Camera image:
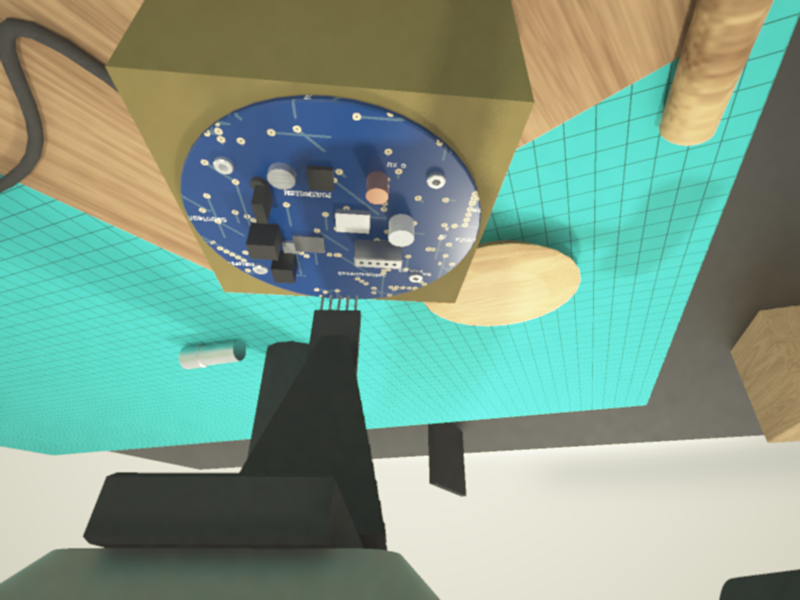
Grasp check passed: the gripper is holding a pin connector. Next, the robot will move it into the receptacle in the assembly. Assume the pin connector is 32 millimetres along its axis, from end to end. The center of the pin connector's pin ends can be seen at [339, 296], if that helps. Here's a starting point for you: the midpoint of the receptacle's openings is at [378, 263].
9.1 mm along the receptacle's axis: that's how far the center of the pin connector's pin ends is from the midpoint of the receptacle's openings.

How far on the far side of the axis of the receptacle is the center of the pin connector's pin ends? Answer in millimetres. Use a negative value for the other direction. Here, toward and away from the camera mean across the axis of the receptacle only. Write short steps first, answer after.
Leading end at [339, 296], receptacle at [378, 263]
Gap along the axis ≈ 9.1 mm
Pushed straight in, it lands at [342, 271]
Its miss has a component of 10.0 px to the far side
Scale that way ≈ 1.8 px/mm
Offset = 10.0 / 1.8 = 5.6 mm
Final answer: +5.6

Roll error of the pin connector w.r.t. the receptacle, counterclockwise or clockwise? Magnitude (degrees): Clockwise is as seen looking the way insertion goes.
4° counterclockwise

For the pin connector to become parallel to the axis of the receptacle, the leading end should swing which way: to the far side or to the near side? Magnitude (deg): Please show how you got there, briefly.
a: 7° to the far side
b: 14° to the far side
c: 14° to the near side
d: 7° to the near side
Leading end at [339, 296]
10 mm back along its center line: [336, 323]
If it were straight, that would be at [337, 325]
The difference has a component of 1.8 px to the near side
At about 1.52 px/mm, that's 1.8 / 1.52 = 1.2 mm
Its rear end leans asin(1.2 / 10) = 7° that way, so its leading end points to the far side
Final answer: d

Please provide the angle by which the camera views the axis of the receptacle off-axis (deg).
55

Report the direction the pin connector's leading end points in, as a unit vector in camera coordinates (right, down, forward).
[0.00, -0.80, 0.60]

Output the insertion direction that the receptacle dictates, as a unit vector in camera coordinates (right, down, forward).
[0.01, -0.87, 0.50]
